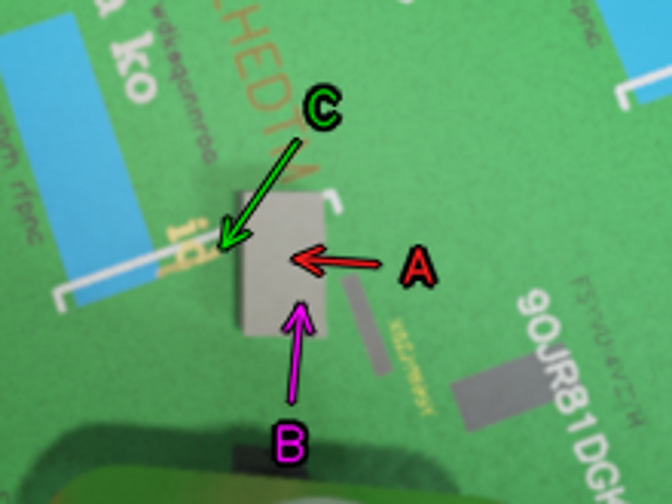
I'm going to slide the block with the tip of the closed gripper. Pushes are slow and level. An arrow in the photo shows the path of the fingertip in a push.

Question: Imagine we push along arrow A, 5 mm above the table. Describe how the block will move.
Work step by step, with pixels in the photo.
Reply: The push goes from (377, 264) to (296, 258).
In the photo, it goes mostly left.
The center of mass is at (279, 259).
The push's line passes through the center of mass.
Pushing left, through the center of mass, slides it with almost no turn.
Answer: It slides along with almost no turn.
